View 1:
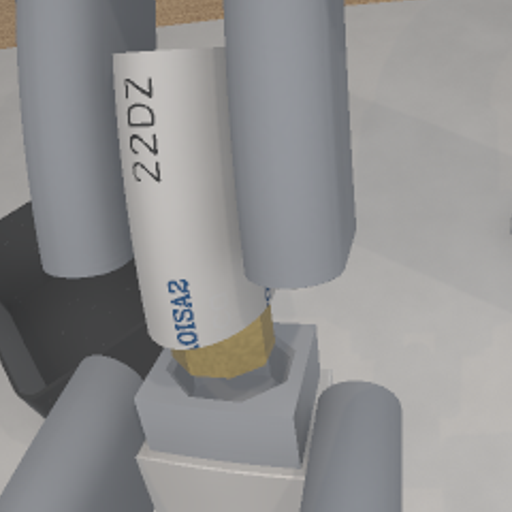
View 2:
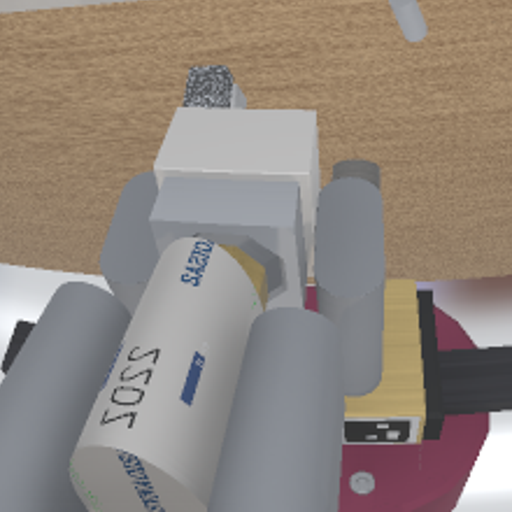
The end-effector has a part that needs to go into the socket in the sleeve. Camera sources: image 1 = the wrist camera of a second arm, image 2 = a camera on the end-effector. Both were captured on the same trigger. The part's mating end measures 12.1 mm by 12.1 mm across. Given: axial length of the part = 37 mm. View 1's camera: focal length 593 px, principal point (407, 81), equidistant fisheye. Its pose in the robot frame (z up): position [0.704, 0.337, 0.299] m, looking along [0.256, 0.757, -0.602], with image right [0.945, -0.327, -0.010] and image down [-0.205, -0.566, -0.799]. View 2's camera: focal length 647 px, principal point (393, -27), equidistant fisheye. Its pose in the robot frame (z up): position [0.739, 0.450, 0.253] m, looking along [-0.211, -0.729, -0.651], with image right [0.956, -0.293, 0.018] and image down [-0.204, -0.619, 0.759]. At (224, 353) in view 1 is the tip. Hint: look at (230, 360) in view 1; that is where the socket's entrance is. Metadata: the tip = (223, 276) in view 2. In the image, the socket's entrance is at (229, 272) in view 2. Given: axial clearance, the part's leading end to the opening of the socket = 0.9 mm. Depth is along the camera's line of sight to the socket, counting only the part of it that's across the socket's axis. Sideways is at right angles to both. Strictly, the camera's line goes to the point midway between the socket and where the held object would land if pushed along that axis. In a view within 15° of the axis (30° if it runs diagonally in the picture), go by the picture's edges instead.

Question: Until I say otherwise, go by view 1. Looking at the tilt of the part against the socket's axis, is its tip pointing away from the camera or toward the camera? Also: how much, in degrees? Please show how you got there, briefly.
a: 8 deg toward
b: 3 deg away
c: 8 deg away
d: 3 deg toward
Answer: If it were straight, the part would be seen about 54° from end-on
It's seen about 62° from end-on
Its tail end leans 62 - 54 = 8° away from the camera, so its tip points toward the camera
Final answer: a
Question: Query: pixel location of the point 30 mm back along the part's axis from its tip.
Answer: (194, 113)
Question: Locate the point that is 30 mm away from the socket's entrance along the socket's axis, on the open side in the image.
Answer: (201, 128)
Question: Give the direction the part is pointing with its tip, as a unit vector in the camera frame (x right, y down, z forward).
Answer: [0.05, 1.00, 0.06]
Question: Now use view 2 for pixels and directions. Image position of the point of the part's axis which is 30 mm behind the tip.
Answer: (165, 460)
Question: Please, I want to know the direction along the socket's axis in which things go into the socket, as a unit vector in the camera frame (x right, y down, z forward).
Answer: [-0.04, -0.39, 0.92]
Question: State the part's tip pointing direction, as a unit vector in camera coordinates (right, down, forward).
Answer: [0.00, -0.27, 0.96]
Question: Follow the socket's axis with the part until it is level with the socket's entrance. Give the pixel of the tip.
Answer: (224, 271)
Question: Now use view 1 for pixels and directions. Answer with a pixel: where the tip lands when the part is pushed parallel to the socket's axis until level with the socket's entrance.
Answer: (225, 359)
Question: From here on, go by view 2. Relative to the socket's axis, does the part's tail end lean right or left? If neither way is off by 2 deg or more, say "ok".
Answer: left
